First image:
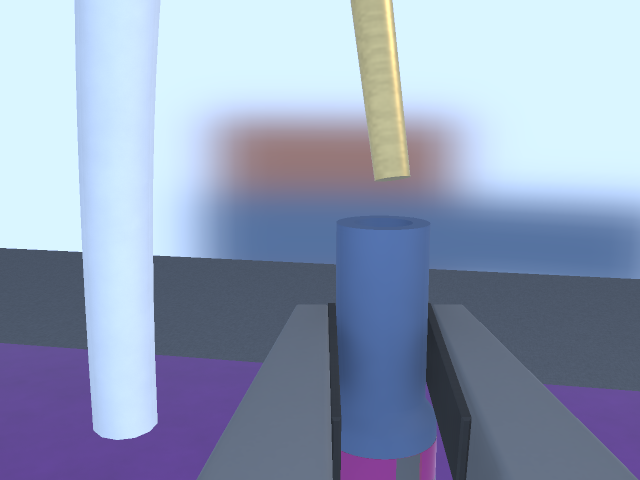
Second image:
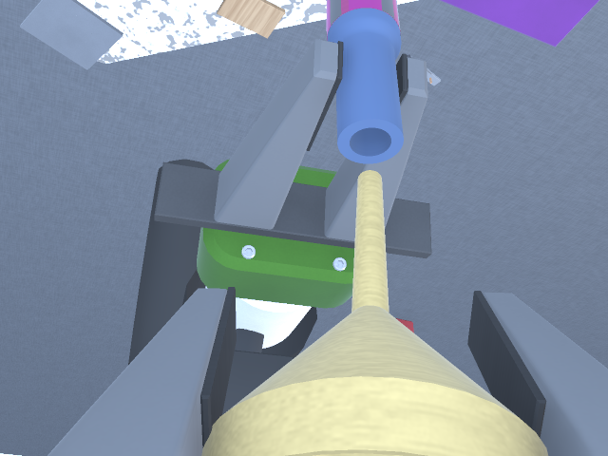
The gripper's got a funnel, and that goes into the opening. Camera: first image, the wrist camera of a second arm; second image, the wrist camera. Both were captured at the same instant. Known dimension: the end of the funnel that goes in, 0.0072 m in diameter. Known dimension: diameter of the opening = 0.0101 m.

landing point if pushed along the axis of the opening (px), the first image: (391, 226)
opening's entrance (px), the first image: (383, 222)
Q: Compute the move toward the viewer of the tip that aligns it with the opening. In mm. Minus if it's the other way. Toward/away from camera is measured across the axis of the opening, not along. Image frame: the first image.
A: -4
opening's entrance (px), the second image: (370, 142)
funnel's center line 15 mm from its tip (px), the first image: (381, 87)
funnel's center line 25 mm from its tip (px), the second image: (370, 252)
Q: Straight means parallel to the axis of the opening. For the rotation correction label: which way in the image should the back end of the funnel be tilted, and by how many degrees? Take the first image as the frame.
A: Right, 8°
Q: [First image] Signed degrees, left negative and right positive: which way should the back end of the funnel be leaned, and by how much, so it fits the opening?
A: +8°
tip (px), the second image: (369, 179)
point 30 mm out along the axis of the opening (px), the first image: (386, 39)
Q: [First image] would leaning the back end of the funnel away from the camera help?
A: no
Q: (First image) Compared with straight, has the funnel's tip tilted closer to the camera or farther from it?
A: Closer to the camera.
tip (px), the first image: (392, 178)
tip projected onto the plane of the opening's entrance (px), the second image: (368, 155)
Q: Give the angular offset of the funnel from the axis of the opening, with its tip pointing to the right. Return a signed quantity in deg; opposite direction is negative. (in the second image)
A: 2
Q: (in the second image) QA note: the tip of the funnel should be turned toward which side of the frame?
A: Left
